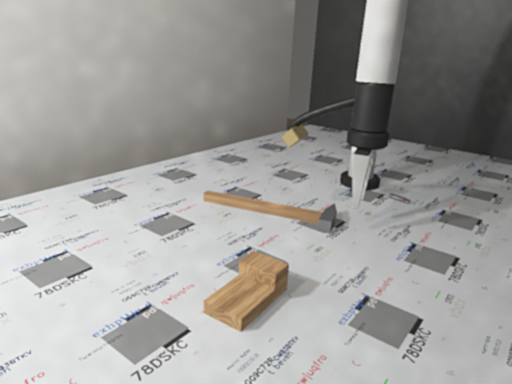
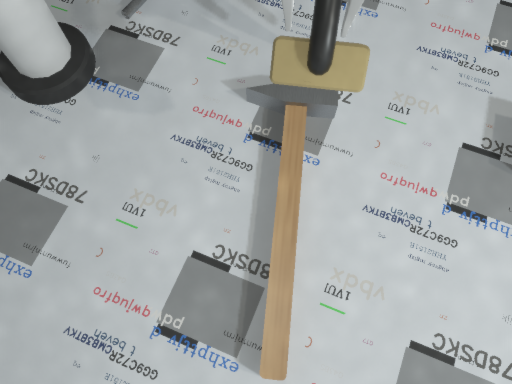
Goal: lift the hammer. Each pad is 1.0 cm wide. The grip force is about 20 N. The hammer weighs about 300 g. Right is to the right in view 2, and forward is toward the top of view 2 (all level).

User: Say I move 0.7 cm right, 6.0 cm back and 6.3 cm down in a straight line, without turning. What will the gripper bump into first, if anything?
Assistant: The hammer
